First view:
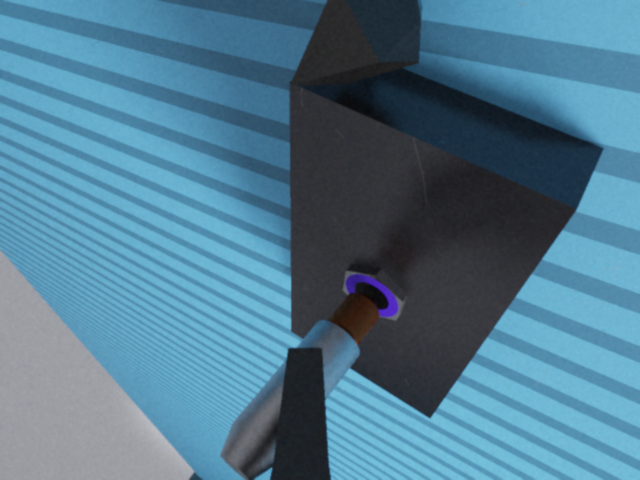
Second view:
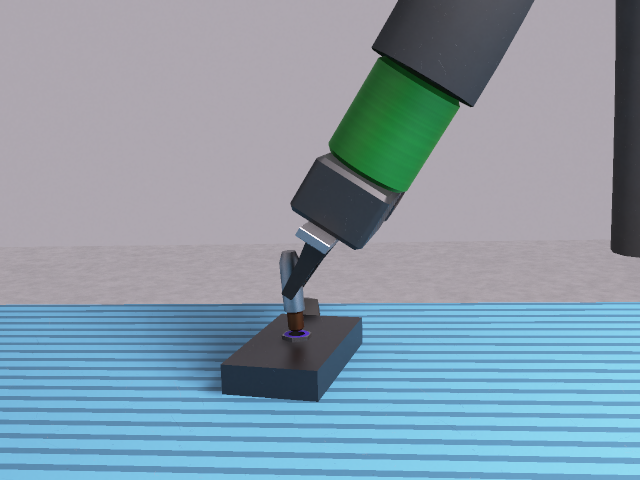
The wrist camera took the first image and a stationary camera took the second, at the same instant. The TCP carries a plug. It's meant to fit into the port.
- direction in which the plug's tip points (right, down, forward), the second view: [0.09, 0.98, 0.17]
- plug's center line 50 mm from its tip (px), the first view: (247, 452)
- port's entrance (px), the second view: (296, 333)
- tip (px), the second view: (296, 329)
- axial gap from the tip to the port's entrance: 2.7 mm
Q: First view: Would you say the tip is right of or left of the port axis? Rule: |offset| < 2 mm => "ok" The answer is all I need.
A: ok
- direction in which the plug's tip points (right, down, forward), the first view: [0.60, -0.63, 0.50]
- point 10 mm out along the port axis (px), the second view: (296, 319)
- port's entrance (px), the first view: (371, 295)
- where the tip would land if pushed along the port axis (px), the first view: (371, 295)
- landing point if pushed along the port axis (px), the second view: (296, 333)
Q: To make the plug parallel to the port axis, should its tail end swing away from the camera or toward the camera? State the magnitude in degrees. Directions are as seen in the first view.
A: toward, 1°
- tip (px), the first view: (366, 302)
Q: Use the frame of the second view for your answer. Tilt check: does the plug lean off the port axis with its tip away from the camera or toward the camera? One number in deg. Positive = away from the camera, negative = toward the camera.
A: -1
